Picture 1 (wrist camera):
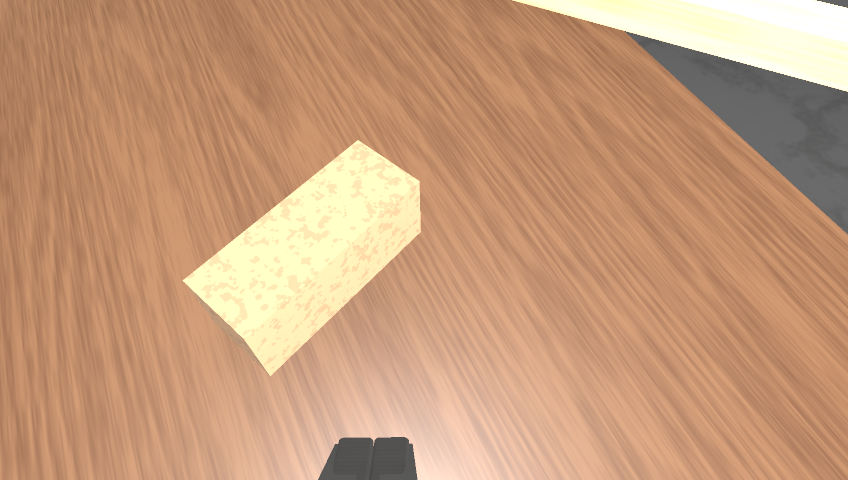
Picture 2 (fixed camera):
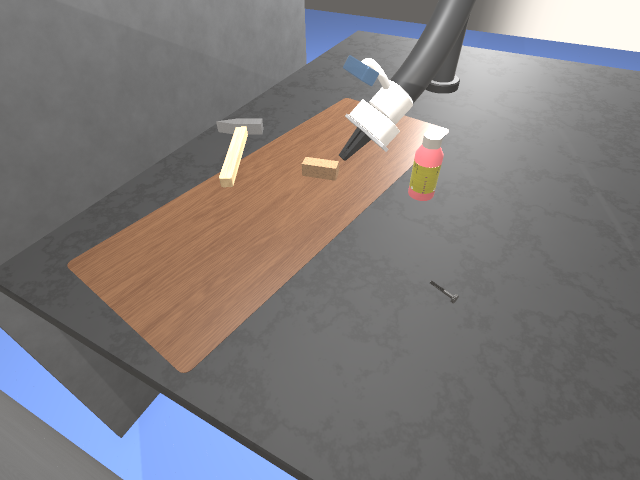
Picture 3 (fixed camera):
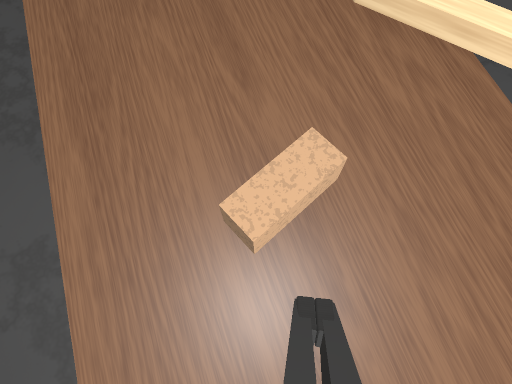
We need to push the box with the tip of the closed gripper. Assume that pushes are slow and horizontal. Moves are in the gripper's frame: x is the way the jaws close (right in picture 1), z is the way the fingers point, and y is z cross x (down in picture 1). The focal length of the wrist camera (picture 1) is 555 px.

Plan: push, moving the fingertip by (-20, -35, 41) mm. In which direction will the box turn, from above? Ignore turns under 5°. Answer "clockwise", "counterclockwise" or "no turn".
clockwise

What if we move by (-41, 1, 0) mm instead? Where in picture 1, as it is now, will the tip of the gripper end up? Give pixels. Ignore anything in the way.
(200, 457)
